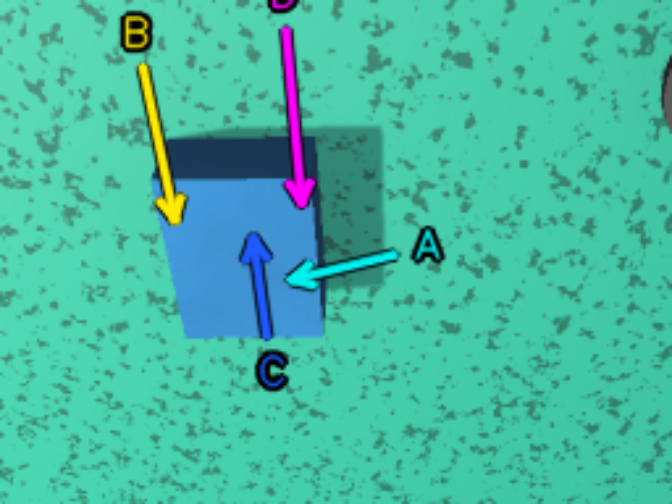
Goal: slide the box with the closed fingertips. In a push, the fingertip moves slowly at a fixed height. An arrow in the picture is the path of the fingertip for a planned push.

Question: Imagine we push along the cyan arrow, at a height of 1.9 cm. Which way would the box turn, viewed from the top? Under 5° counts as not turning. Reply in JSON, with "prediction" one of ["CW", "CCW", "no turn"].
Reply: {"prediction": "CW"}
